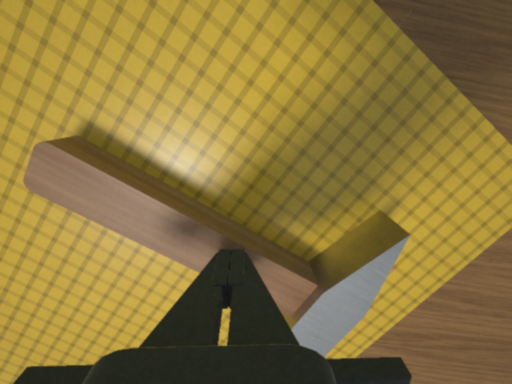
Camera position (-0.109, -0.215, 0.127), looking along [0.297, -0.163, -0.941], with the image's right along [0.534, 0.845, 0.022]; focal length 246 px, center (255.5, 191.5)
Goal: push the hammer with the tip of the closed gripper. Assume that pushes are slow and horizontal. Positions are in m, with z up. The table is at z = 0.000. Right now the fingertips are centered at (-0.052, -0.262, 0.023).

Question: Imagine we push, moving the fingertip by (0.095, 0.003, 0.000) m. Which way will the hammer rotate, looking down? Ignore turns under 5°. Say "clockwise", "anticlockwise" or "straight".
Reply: anticlockwise

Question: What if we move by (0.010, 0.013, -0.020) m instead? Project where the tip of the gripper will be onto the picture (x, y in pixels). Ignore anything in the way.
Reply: (262, 241)

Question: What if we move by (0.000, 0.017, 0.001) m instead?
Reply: (261, 245)
